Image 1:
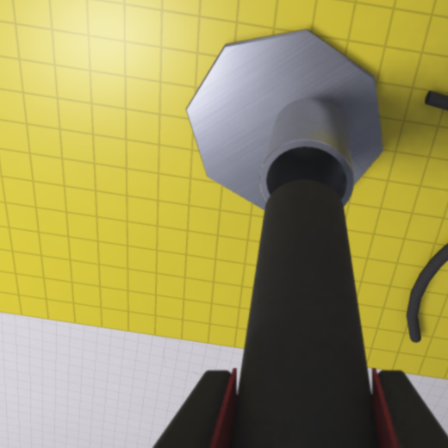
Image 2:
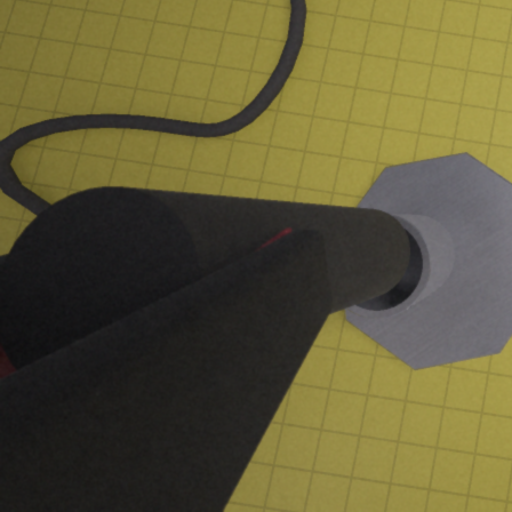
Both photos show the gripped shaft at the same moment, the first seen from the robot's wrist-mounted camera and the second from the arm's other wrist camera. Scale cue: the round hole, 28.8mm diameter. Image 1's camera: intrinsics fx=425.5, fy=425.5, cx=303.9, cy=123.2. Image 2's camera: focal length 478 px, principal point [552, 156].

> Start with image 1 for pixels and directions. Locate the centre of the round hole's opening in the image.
[306, 182]
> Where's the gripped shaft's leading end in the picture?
[304, 214]
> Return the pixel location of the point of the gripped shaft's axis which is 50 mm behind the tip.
[304, 345]
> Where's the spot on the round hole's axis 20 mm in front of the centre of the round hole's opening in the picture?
[303, 215]
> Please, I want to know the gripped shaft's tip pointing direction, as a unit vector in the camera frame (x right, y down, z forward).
[0.00, -0.40, 0.92]
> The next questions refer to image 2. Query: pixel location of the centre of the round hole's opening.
[378, 265]
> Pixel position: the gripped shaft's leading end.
[366, 253]
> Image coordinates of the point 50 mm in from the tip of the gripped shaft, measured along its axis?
[264, 267]
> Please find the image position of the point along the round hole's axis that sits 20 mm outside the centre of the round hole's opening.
[355, 272]
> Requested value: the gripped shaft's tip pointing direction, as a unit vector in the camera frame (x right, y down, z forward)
[0.02, 0.14, 0.99]
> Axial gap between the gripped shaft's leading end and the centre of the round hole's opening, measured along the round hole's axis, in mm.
12.3 mm
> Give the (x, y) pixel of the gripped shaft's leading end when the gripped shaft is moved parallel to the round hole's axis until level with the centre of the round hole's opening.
[379, 250]
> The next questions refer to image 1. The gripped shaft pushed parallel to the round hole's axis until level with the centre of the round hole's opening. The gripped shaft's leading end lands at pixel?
[306, 194]
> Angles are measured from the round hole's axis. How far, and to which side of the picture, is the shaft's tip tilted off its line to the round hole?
3° to the left
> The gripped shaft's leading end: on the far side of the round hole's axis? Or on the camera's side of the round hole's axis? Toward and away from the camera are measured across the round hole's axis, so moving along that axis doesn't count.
far side
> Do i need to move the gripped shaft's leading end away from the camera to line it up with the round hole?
no
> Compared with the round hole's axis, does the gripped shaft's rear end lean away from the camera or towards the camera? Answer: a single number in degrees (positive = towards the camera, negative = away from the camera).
-1
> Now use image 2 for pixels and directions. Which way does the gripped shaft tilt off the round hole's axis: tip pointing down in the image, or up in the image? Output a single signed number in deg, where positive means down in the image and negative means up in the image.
1
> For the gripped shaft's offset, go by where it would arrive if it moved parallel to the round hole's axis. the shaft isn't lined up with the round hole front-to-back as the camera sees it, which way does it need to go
back, away from the camera
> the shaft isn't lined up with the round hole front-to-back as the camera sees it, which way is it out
forward, toward the camera
